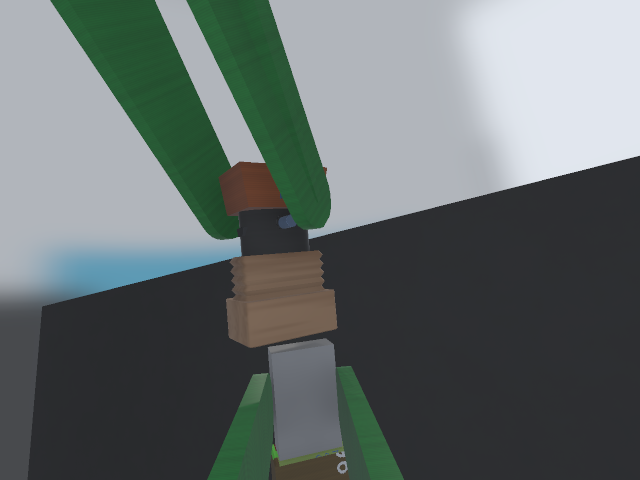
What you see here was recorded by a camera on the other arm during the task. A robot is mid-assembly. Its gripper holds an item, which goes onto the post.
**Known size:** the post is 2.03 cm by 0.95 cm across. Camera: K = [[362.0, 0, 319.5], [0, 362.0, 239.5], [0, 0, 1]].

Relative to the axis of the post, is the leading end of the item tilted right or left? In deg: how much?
0°

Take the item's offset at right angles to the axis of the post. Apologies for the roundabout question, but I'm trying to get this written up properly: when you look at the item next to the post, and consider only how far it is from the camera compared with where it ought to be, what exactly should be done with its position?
Move it closer to the camera

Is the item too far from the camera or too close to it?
Too far from the camera, by 3.7 mm.

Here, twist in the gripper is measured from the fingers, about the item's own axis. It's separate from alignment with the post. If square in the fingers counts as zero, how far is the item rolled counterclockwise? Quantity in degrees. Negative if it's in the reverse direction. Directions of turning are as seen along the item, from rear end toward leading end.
-31

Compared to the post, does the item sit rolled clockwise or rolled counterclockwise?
counterclockwise

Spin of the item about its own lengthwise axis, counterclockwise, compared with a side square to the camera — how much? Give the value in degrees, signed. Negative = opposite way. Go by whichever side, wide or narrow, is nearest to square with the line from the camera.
25

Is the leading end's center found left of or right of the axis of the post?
left

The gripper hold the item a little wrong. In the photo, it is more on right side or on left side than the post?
Left side

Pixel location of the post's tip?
[300, 345]

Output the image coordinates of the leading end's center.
[283, 333]

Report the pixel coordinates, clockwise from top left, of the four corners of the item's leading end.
[227, 337], [308, 321], [339, 328], [250, 348]

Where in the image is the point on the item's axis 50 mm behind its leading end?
[271, 187]

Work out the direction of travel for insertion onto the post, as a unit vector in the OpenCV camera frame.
[0.08, 1.00, -0.04]

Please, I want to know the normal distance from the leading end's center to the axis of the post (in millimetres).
6.4 mm

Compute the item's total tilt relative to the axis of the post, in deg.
0°
